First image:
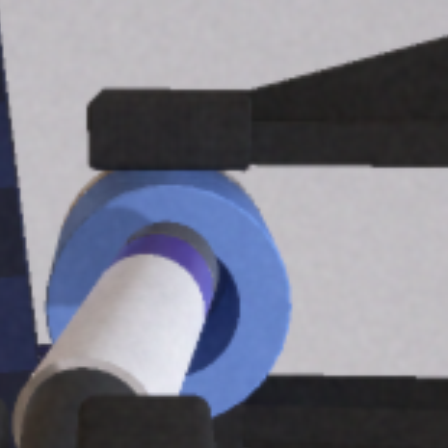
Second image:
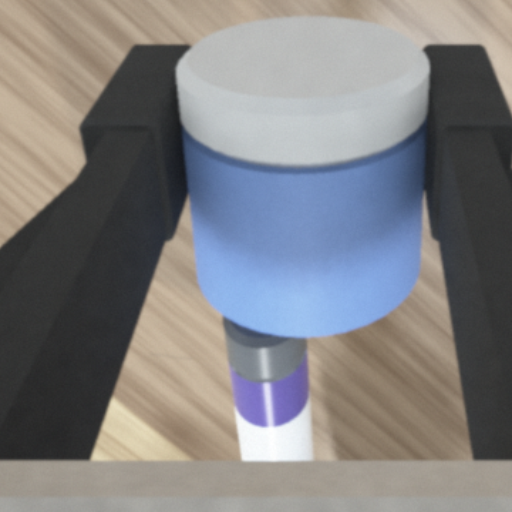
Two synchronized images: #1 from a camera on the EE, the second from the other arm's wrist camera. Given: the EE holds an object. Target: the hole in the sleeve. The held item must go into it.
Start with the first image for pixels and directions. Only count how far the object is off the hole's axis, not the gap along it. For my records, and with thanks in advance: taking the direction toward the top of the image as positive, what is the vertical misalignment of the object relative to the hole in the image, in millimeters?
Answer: +7.2 mm

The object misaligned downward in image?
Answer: No

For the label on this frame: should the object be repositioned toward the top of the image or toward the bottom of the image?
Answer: Bottom

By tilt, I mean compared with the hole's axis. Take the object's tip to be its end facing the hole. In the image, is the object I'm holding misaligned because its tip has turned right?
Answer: Yes

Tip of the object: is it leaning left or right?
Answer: Right.

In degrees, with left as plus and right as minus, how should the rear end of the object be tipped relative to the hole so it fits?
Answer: -7.9°
